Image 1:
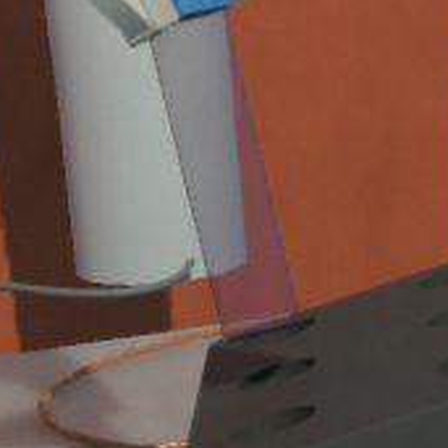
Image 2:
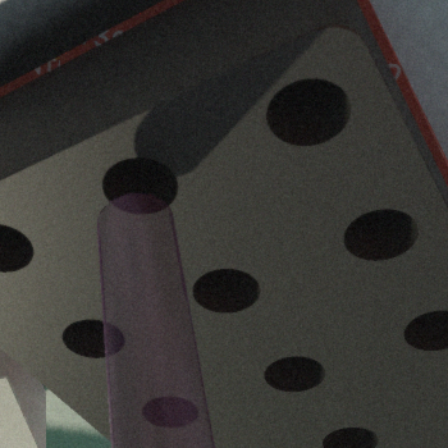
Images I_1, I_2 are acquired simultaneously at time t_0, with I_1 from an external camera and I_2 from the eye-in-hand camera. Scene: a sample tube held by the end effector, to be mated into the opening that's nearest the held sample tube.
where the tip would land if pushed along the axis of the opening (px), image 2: (137, 189)
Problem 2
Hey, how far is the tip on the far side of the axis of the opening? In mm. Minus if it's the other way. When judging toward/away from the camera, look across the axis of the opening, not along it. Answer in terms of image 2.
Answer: 1
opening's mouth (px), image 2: (140, 187)
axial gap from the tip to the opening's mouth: 8 mm
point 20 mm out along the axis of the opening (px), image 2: (134, 261)
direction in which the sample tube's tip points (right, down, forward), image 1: [0.24, 0.96, 0.15]
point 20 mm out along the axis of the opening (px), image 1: (240, 272)
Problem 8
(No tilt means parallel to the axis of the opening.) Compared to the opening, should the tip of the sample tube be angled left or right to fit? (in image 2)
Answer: Right.
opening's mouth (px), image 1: (276, 374)
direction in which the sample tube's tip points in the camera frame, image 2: [-0.11, -0.62, 0.77]
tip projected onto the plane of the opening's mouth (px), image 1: (277, 374)
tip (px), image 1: (262, 332)
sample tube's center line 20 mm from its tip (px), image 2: (145, 300)
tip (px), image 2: (135, 218)
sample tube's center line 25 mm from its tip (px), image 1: (230, 198)
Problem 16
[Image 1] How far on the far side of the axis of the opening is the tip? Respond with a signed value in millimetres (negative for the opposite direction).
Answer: -1
